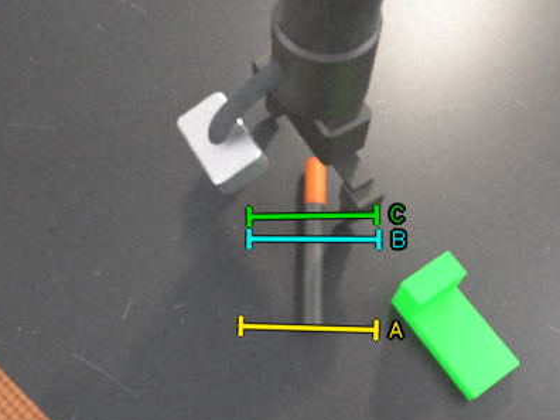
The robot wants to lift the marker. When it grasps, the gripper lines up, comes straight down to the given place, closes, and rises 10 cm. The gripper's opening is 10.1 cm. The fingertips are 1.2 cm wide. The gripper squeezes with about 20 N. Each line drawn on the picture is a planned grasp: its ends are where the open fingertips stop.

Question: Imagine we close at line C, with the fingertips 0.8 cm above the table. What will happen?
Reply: It's held firmly, and lifts cleanly.
